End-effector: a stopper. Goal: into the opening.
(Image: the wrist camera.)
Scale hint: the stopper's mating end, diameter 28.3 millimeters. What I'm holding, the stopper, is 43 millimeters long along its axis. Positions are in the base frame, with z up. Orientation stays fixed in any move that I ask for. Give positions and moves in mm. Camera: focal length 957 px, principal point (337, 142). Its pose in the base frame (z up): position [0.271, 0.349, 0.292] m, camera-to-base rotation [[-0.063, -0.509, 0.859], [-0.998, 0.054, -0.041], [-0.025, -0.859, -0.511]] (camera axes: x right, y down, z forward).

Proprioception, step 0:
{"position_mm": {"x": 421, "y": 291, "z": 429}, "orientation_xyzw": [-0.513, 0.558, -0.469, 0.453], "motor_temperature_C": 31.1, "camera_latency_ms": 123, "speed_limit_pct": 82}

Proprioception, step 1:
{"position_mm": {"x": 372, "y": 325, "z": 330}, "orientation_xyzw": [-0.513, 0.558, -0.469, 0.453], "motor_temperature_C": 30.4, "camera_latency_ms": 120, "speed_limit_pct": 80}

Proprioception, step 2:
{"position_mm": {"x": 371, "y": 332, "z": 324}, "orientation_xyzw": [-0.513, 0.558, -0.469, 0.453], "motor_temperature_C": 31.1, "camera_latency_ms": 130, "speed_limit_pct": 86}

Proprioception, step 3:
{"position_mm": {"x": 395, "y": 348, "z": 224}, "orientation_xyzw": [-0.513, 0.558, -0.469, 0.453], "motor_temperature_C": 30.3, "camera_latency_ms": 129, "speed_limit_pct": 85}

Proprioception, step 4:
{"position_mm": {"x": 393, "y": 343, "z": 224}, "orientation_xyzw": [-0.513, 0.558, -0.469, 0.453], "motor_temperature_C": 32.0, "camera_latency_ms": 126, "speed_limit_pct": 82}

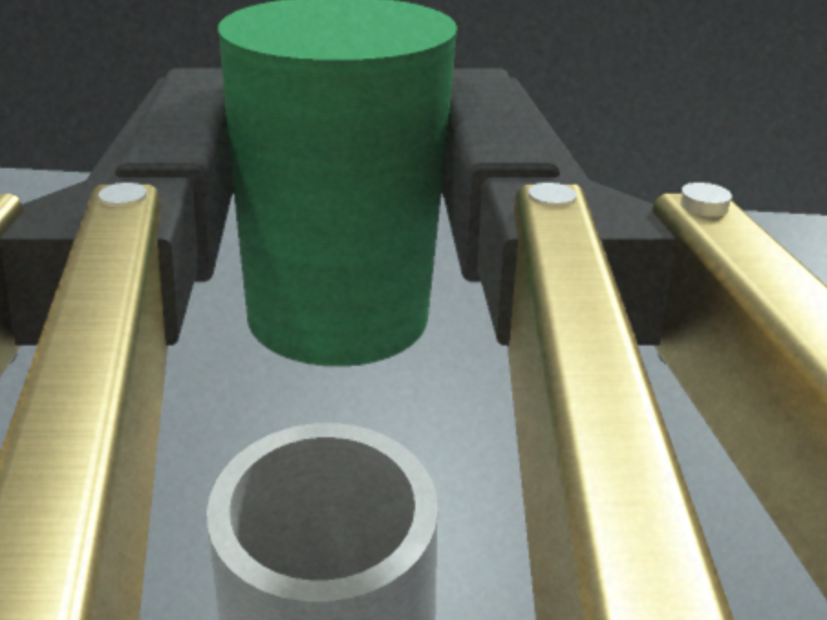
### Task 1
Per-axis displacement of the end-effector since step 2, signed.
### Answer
{"x": 22, "y": 11, "z": -100}
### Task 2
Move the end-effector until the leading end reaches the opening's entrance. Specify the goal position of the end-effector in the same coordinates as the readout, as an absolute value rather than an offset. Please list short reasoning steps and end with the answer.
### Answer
Now at {"x": 393, "y": 343, "z": 224}
Move by {"x": -5, "y": 4, "z": -34}
x: 393 - 5 = 388
y: 343 + 4 = 347
z: 224 - 34 = 190
So: {"x": 388, "y": 347, "z": 190}
